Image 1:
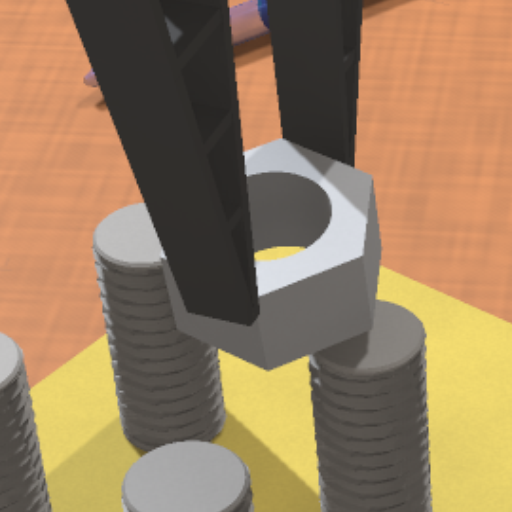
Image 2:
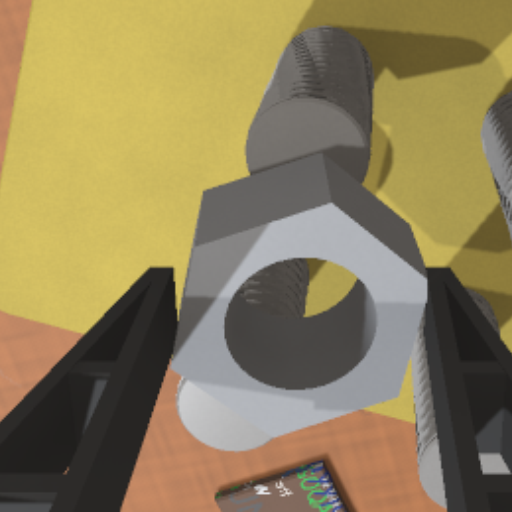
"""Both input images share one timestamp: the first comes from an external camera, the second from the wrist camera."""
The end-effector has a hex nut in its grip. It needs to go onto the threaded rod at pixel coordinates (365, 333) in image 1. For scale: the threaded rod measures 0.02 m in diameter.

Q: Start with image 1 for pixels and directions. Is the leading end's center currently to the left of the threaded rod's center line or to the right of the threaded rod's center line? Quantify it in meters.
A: 0.0133 m left

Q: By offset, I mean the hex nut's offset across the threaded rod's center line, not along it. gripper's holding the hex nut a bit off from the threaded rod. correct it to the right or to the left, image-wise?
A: to the right

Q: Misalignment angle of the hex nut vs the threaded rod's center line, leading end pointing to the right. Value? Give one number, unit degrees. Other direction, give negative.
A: 3

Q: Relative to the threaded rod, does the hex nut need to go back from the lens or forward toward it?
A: Forward toward the lens, 8.3 mm.

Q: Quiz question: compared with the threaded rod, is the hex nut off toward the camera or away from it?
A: Away from it

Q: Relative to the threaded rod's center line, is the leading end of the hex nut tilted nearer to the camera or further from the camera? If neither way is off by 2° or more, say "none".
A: further

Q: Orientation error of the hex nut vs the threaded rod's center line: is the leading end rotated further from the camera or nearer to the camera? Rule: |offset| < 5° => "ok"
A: further
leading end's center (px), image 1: (281, 289)
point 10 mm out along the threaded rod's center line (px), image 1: (363, 284)
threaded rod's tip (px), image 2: (307, 157)
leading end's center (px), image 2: (295, 260)
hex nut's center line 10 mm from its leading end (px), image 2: (298, 296)
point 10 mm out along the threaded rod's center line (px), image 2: (300, 185)
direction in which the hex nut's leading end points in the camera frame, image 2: [-0.11, -0.29, 0.95]
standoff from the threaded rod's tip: 0.0039 m
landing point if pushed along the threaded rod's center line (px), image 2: (298, 247)
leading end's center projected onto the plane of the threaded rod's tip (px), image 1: (282, 308)
